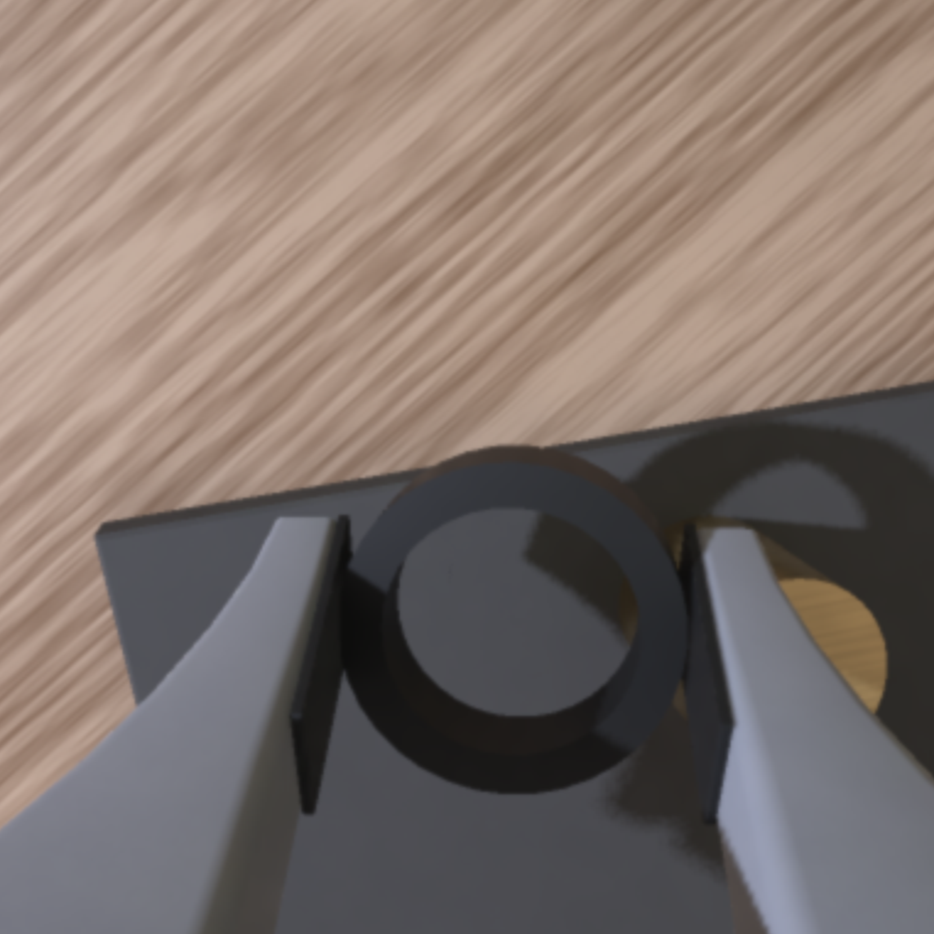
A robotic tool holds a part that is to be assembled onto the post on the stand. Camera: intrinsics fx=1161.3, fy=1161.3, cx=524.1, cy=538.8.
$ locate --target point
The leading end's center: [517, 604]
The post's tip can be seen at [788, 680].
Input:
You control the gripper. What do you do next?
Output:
Tilt the part's back end 14 degrees right, pivoting on its leading end. Shift the part 30 mm right and 12 mm down in the image. Then slide it straight on.
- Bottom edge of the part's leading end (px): [518, 753]
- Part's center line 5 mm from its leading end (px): [513, 621]
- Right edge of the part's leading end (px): [681, 607]
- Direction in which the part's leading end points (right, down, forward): [0.07, -0.26, 0.96]
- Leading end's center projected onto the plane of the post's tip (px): [509, 589]
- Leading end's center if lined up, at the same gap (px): [807, 698]
